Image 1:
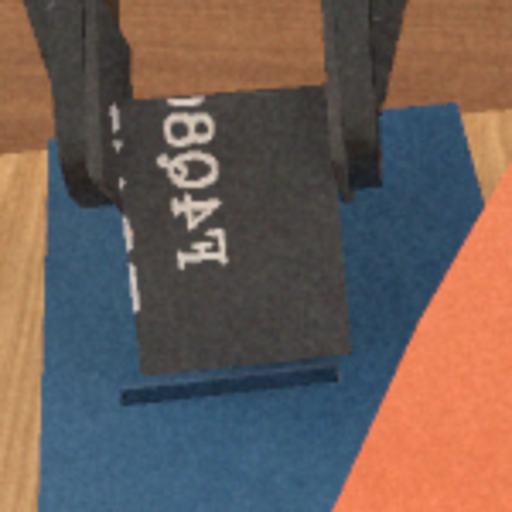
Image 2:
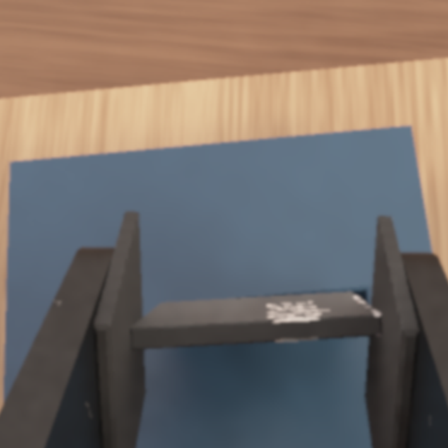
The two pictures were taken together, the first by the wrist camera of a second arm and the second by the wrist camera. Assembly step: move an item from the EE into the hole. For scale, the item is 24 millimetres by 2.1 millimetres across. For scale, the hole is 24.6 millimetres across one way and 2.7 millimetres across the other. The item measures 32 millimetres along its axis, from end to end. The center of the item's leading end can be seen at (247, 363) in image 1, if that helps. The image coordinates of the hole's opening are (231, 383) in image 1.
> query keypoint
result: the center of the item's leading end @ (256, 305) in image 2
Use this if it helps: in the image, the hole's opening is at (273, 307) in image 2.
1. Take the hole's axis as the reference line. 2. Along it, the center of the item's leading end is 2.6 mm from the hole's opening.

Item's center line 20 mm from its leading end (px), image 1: (231, 197)
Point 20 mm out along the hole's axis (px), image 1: (217, 251)
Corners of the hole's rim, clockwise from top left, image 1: (123, 387), (335, 364), (337, 379), (123, 403)
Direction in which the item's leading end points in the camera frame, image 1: [0.05, 0.97, 0.26]
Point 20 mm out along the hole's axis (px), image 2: (268, 250)
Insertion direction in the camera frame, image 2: [0.04, 0.43, 0.90]
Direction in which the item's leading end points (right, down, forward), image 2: [0.01, 0.05, 1.00]
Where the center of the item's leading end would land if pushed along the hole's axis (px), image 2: (257, 311)
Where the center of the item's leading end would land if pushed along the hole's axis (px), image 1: (248, 379)
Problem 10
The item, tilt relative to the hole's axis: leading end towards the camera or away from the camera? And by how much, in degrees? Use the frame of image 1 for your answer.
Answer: 23 deg towards
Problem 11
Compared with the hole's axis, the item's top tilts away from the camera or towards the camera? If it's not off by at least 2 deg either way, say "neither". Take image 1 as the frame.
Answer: Away
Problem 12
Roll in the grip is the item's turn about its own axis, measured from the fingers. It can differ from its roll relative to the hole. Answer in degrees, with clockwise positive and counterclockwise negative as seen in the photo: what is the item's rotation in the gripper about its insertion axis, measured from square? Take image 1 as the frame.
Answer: -4°
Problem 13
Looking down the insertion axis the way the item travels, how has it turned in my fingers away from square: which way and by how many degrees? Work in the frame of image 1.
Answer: Counterclockwise, 4 degrees
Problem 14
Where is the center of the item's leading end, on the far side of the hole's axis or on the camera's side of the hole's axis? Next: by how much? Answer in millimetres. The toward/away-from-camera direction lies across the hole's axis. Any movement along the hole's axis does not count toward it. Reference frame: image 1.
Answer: 0.4 mm to the far side
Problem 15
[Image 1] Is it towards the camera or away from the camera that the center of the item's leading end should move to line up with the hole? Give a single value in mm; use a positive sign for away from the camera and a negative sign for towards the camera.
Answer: -0.4
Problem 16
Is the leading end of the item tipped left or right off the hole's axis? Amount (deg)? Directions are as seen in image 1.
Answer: 0 deg
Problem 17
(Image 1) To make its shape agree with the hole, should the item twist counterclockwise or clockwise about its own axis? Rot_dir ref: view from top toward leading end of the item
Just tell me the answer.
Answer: Counterclockwise
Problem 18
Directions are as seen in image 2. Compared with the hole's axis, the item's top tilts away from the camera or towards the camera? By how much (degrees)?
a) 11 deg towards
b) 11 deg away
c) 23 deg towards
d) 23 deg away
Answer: c
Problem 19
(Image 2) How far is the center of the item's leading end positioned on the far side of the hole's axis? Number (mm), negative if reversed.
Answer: -0.4
